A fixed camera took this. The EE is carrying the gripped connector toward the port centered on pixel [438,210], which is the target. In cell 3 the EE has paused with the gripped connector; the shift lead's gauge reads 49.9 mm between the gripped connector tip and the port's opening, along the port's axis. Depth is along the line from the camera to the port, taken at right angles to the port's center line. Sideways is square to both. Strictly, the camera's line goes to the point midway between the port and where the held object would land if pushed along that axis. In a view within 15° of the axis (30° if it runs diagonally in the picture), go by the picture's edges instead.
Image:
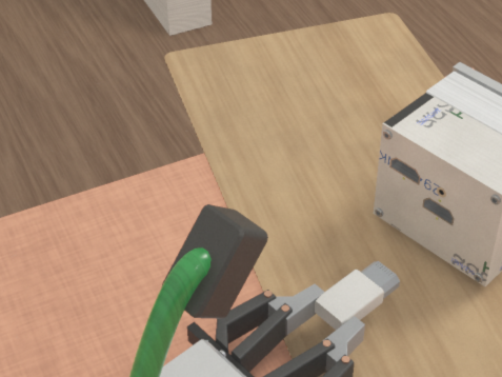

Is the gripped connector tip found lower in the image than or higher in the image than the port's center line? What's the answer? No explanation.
Lower

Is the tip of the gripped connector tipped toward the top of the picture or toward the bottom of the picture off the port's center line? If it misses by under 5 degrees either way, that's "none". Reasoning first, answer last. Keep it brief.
Tip at x=387, y=272
50 mm back along its center line: x=329, y=315
If it were straight, that would be at x=332, y=318
The difference has a component of 4.0 px toward the top of the picture
At about 1.71 px/mm, that's 4.0 / 1.71 = 2.3 mm
Its back end leans asin(2.3 / 50) = 3° that way, so its tip points toward the bottom of the picture
Final answer: none

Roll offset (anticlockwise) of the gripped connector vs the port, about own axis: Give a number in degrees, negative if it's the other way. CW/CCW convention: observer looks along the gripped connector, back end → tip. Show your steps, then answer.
Across its tip, its midline runs from x=374, y=262 to x=400, y=282
Matched to the port, that would run from x=374, y=262 to x=400, y=282
So it's rolled about 0°
Final answer: 0

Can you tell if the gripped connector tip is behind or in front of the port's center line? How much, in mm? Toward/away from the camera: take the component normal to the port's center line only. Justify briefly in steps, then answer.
Tip at x=387, y=272, port at x=438, y=210
Gap along the axis ≈ 49.9 mm
Pushed straight in, it lands at x=436, y=230
Its miss has a component of 14.9 px away from the viewer
Scale that way ≈ 0.95 px/mm
Offset = 14.9 / 0.95 = 15.7 mm
Final answer: Behind, 15.7 mm
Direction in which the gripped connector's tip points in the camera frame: [0.71, -0.45, 0.55]
